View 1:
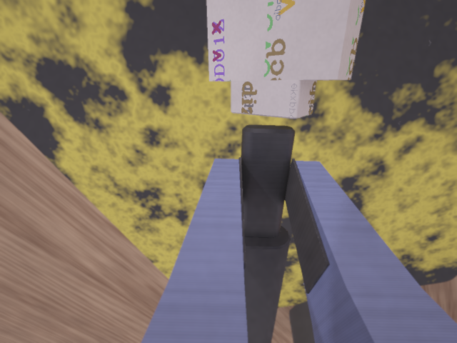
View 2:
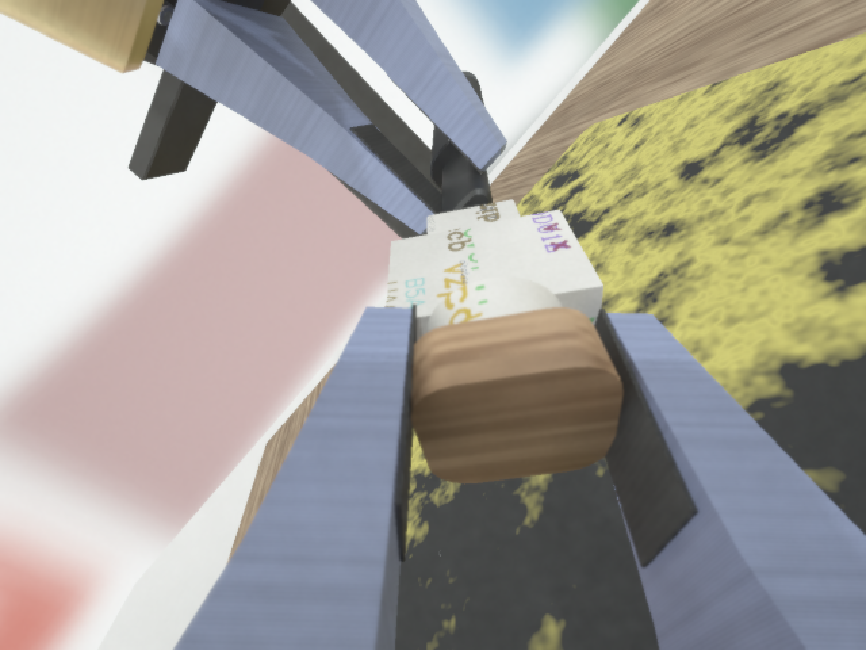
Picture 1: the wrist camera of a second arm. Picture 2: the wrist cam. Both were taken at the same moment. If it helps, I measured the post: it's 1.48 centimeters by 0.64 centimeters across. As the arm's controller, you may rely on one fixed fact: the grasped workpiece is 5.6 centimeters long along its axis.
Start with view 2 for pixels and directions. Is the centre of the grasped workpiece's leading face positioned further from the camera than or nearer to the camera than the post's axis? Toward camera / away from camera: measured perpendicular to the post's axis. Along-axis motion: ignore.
further
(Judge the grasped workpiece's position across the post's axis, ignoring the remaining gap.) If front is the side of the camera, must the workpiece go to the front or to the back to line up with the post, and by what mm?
To the front, 2 mm.
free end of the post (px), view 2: x=466, y=216
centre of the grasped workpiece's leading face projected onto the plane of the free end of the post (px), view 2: x=472, y=223
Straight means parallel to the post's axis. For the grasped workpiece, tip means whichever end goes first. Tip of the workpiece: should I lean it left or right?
Right.
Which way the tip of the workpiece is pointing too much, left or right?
It points too much to the left.
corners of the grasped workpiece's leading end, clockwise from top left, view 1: x=229, y=112, x=251, y=109, x=313, y=114, x=295, y=119
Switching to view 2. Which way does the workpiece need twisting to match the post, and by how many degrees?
Counterclockwise, 39°
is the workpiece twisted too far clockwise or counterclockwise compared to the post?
clockwise
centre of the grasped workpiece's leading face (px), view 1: x=270, y=113
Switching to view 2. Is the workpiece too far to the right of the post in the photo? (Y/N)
Y
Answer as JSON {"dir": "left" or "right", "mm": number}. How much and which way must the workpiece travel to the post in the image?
{"dir": "left", "mm": 1}
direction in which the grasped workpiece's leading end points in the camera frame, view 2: [-0.04, -0.66, 0.75]
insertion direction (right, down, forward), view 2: [0.03, -0.65, 0.76]
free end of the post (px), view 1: x=268, y=126
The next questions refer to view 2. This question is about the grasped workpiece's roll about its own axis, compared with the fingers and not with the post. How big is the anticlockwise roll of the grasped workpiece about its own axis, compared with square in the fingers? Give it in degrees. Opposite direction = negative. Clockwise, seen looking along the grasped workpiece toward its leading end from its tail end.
12
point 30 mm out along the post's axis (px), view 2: x=472, y=290
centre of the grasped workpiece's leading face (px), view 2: x=472, y=229
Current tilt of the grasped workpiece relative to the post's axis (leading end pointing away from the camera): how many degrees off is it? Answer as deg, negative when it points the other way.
-1
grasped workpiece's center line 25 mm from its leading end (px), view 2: x=486, y=295
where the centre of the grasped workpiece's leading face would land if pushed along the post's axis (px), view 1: x=269, y=125
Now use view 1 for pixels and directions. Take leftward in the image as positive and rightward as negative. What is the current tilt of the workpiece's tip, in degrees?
-2°
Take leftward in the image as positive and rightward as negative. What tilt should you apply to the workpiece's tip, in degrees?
2°
